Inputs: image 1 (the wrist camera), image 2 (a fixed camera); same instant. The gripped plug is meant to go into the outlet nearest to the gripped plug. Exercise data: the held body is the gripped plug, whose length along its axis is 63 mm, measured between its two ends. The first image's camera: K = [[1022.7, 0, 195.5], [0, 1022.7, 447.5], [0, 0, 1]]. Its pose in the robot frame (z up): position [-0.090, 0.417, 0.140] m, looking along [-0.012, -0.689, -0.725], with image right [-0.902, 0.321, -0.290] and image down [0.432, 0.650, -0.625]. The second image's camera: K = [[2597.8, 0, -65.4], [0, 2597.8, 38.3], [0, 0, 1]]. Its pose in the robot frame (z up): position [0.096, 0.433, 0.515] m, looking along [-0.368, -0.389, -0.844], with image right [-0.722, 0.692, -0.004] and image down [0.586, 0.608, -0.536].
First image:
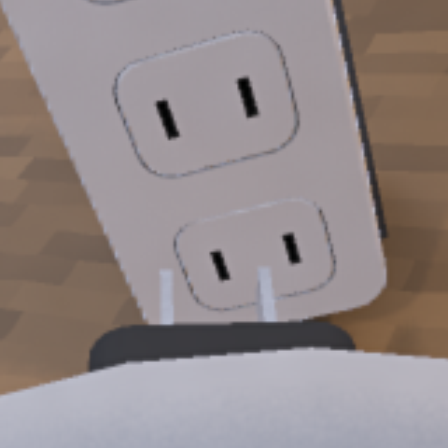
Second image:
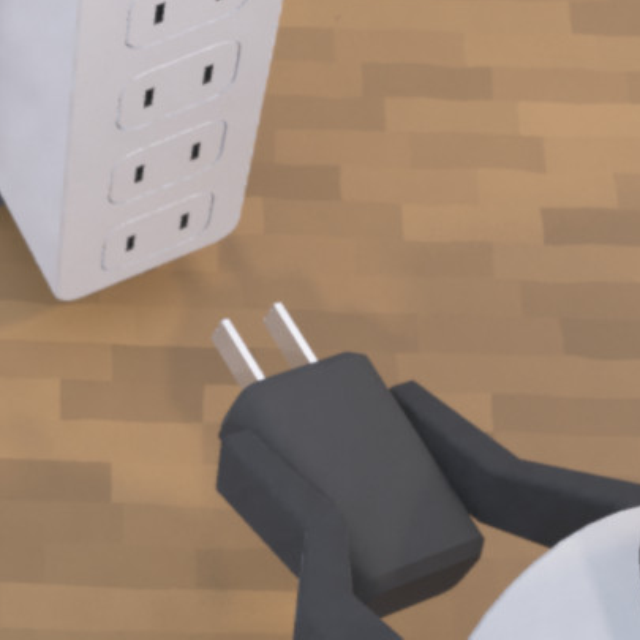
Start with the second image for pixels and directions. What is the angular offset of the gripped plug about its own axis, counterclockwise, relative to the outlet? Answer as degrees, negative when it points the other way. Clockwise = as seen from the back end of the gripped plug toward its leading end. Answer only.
-17

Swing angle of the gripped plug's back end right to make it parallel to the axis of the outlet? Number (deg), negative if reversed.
-2

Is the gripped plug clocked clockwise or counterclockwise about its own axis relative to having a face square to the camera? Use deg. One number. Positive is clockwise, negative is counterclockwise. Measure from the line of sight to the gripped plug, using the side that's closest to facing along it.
35

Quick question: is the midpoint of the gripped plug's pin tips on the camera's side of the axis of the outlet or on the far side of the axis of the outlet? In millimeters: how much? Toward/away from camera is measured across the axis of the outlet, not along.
Far side, 4 mm
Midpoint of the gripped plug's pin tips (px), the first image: [214, 285]
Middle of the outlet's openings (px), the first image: [207, 108]
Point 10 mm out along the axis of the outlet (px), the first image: [207, 146]
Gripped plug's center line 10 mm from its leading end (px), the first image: [218, 336]
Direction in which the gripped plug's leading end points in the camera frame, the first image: [-0.04, -0.75, 0.66]
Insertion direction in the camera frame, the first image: [0.00, -0.76, 0.65]
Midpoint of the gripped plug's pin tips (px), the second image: [244, 319]
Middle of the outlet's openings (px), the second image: [167, 162]
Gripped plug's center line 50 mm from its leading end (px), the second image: [378, 535]
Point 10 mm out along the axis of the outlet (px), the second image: [190, 202]
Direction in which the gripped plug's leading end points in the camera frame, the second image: [-0.44, -0.76, 0.48]
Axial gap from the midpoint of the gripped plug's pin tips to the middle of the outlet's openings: 35 mm
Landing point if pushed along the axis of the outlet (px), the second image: [162, 175]
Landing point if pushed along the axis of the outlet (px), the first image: [211, 136]

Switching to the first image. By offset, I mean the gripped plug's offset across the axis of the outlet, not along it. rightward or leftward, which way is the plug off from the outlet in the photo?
rightward

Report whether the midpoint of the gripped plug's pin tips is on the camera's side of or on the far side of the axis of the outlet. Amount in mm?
Far side, 5 mm

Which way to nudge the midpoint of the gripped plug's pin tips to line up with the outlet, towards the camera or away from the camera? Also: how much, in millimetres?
Towards, 5 mm
